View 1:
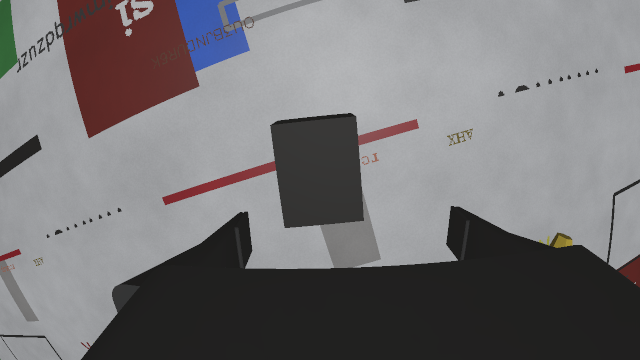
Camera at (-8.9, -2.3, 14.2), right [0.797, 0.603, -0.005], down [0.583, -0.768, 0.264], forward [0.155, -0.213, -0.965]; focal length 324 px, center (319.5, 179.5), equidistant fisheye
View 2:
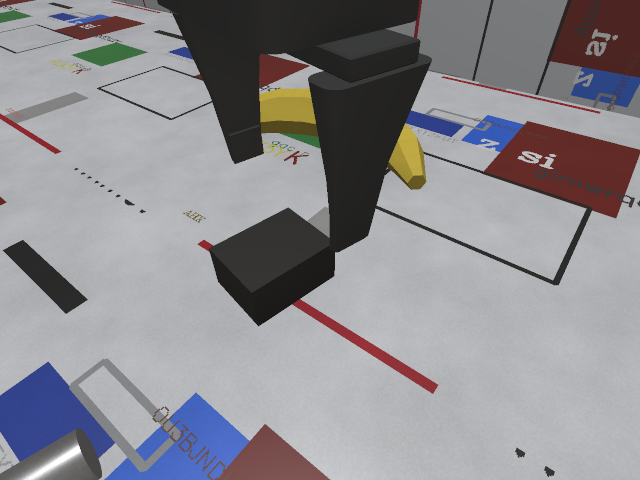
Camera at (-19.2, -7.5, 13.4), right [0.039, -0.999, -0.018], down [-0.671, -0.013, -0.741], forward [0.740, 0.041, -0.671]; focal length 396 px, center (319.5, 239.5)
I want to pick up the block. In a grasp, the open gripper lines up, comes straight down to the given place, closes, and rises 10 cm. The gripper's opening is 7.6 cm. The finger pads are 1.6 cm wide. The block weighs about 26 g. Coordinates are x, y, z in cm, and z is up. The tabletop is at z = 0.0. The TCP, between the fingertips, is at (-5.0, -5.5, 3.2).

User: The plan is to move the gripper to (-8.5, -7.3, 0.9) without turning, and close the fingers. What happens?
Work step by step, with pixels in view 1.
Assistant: Open fingertips: (181, 195) and (347, 192)
Their height above the table: 0.9 cm
Way in: a finger hits the block at (350, 182).
Answer: A finger hits the block on the way in.
